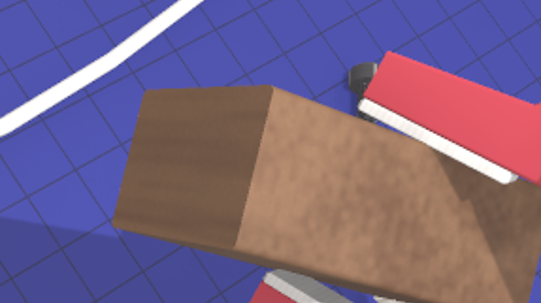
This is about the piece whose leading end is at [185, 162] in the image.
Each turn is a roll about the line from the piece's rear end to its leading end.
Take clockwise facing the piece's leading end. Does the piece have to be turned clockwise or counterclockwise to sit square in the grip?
Clockwise

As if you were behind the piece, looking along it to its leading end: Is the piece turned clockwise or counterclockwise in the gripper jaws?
Clockwise
